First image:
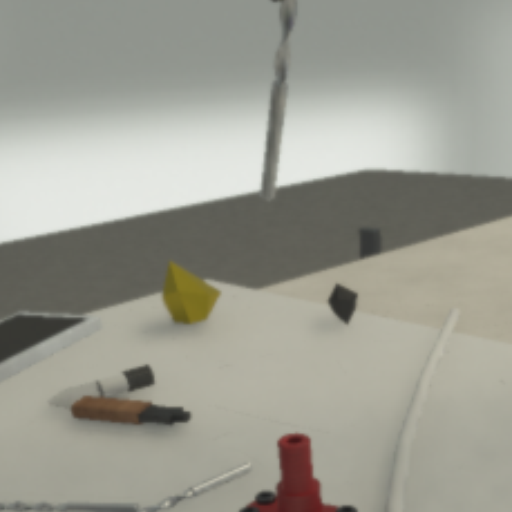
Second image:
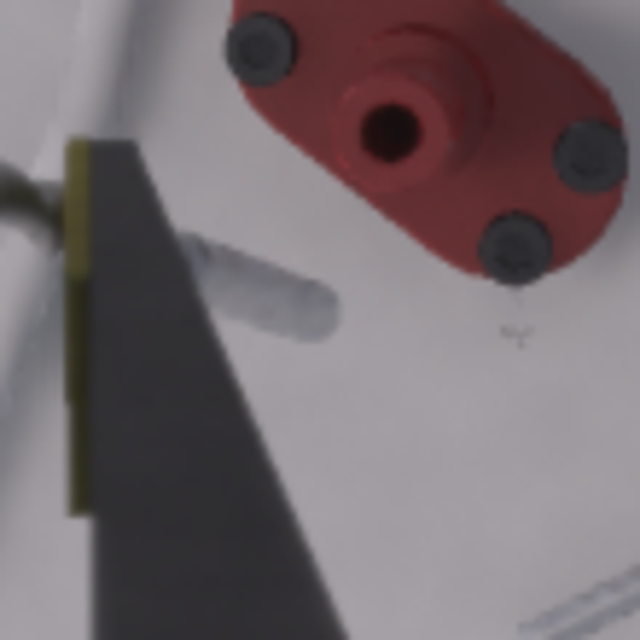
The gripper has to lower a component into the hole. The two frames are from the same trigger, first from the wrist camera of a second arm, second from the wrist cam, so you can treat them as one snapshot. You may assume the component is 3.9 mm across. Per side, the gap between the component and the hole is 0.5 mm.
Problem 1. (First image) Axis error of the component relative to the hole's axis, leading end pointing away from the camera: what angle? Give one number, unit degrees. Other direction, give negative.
+14

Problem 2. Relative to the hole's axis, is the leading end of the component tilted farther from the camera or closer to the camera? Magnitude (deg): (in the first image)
14 degrees farther

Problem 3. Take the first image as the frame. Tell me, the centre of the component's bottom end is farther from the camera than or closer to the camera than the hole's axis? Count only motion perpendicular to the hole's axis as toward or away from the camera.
farther

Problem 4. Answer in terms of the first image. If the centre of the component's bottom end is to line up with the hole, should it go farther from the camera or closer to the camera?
closer

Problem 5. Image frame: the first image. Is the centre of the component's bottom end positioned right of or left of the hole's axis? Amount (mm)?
1.3 mm left

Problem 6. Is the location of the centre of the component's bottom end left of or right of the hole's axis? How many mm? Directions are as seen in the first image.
1.3 mm left

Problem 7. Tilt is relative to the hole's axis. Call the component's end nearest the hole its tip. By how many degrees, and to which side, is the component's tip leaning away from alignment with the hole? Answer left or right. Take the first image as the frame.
12 degrees, left

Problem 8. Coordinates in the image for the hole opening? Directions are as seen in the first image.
(293, 439)

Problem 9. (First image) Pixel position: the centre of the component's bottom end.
(267, 197)

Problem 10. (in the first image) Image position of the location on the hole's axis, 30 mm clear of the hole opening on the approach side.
(285, 342)

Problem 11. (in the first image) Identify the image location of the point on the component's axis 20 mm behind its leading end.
(276, 113)

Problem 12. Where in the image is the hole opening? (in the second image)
(391, 133)

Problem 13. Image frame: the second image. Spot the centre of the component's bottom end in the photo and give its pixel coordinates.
(312, 313)

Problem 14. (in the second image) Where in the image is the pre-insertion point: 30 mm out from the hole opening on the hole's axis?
(357, 178)

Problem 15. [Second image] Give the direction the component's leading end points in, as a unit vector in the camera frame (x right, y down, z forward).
[0.35, 0.12, 0.93]

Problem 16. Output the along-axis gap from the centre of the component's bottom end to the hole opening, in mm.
67.7

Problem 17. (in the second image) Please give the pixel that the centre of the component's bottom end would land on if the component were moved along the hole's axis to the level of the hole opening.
(400, 177)

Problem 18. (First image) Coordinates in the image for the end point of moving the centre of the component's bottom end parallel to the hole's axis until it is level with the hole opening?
(289, 435)

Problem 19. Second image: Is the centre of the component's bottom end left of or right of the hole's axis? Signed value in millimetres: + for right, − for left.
+0.8

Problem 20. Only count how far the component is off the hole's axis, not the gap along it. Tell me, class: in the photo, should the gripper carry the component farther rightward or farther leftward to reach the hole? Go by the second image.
It should carry it farther leftward.
